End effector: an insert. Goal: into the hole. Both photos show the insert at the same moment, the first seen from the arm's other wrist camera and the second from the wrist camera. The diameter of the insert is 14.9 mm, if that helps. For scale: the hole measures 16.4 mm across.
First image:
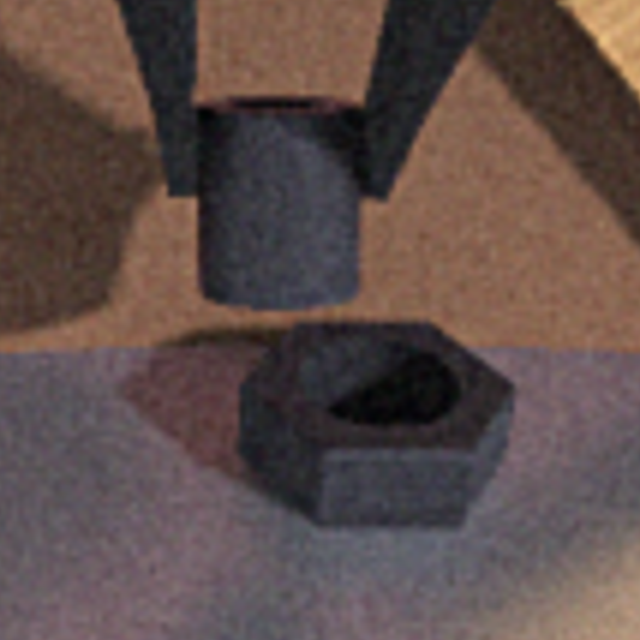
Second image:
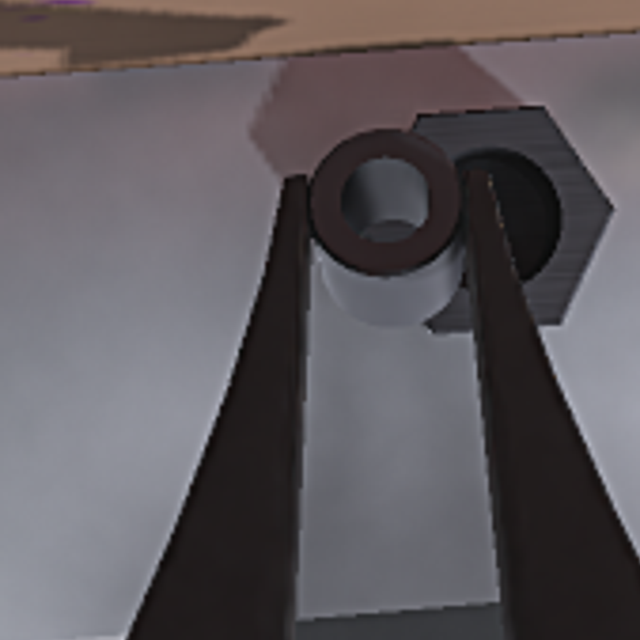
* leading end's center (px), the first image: [279, 290]
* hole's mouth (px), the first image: [381, 381]
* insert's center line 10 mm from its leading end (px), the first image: [278, 186]
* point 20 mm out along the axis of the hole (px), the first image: [399, 208]
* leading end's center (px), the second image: [393, 258]
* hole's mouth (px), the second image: [489, 218]
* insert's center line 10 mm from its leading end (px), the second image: [388, 227]
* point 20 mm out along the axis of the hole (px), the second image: [501, 210]
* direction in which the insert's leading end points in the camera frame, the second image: [0.00, 0.40, 0.92]
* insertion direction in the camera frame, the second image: [-0.04, 0.12, 0.99]
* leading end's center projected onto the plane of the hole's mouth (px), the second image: [392, 260]
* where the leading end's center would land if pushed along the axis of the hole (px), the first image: [274, 403]

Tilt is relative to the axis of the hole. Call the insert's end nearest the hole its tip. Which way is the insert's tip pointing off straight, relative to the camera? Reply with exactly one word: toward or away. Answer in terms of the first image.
toward

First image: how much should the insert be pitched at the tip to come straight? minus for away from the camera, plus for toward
-16°

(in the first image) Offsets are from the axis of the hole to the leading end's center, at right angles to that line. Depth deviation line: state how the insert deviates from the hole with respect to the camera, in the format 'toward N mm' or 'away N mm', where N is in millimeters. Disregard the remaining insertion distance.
toward 6 mm

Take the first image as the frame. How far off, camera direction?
6 mm too close to the camera.

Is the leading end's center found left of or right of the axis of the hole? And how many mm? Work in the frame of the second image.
11 mm left

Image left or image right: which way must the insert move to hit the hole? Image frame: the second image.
Image right
